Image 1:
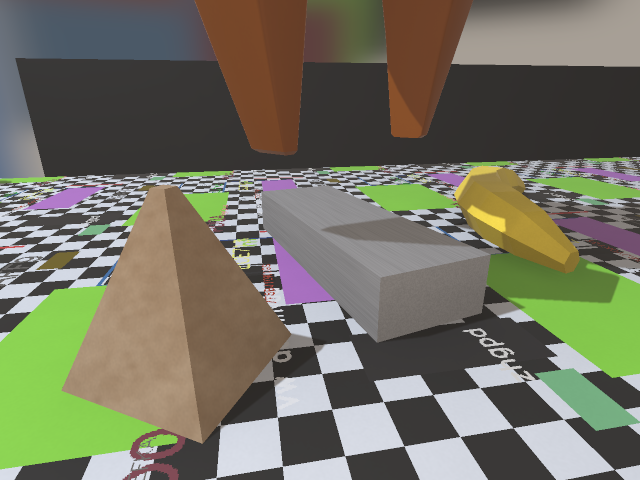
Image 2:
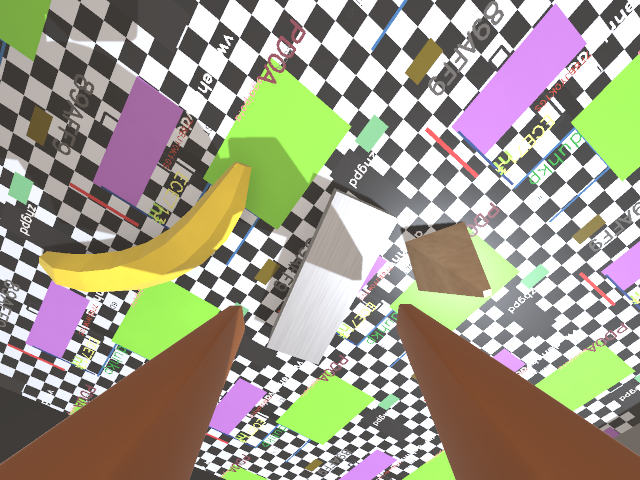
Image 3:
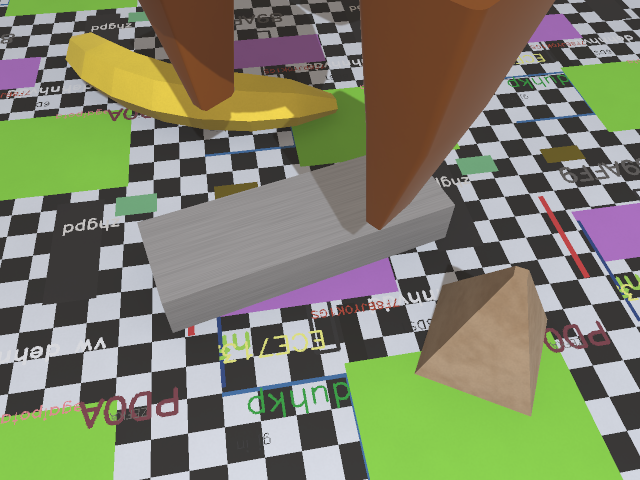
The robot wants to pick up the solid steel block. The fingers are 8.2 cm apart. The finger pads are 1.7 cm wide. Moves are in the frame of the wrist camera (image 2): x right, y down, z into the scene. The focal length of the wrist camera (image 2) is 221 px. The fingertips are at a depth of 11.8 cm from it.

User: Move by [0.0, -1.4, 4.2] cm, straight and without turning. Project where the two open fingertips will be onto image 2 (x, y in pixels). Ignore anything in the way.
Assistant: [263, 278] and [376, 277]

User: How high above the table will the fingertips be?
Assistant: 0.7 cm

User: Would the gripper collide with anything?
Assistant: No.

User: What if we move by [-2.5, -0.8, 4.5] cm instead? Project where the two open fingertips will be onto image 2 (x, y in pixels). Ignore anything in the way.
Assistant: [230, 285] and [342, 284]

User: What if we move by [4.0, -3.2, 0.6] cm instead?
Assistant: [318, 255] and [465, 254]

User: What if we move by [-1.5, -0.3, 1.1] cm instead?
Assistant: [224, 305] and [364, 304]
